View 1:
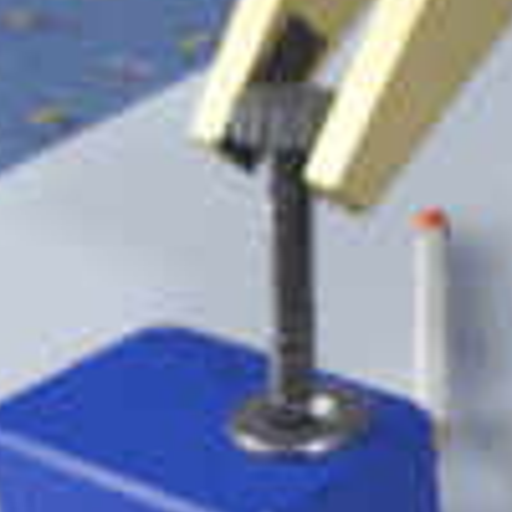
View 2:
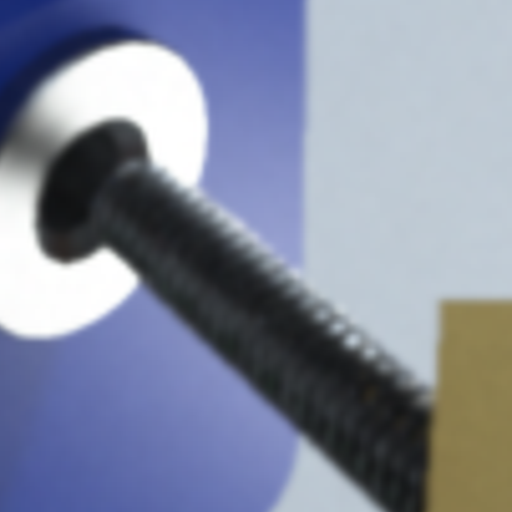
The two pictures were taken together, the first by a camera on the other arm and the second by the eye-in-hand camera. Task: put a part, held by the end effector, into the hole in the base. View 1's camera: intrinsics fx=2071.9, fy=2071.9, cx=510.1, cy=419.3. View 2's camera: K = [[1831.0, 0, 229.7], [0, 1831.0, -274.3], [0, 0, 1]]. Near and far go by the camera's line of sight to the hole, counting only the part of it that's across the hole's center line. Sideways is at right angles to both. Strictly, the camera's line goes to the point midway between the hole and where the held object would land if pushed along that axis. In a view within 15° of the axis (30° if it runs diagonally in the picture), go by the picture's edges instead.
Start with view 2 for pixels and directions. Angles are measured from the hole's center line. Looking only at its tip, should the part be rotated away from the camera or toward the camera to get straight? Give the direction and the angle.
Toward the camera, 5°
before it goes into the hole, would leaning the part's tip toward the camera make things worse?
no
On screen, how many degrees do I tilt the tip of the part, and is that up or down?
7°, down
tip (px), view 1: [293, 400]
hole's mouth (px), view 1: [299, 413]
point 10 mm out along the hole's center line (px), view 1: [293, 360]
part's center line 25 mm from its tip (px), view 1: [291, 255]
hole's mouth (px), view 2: [94, 190]
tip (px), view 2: [131, 202]
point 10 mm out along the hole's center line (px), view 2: [187, 250]
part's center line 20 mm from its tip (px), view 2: [299, 353]
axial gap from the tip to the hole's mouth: 3.0 mm
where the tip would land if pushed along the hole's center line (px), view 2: [104, 185]
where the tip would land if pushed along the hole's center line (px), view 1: [295, 416]
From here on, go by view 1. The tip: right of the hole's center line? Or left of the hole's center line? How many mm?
0.8 mm left
